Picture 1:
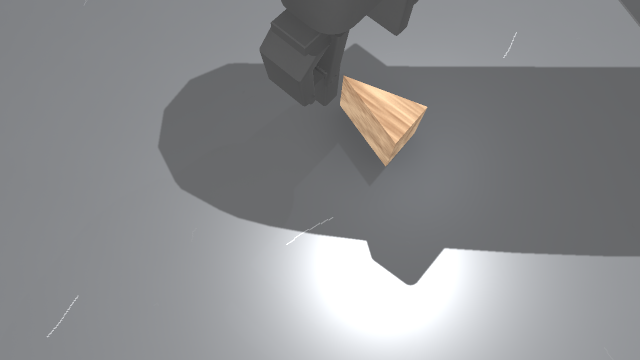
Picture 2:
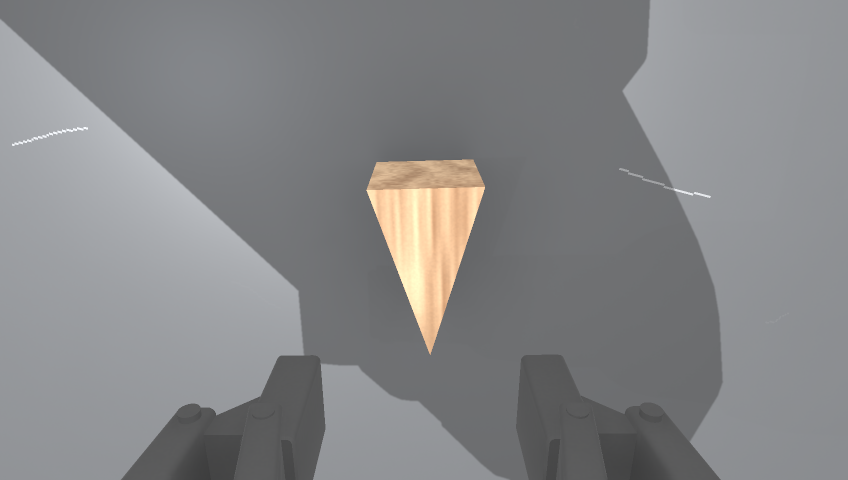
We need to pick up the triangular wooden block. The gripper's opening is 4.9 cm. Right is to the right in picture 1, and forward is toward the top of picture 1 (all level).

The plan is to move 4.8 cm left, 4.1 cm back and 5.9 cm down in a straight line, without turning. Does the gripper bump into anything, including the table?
Yes.
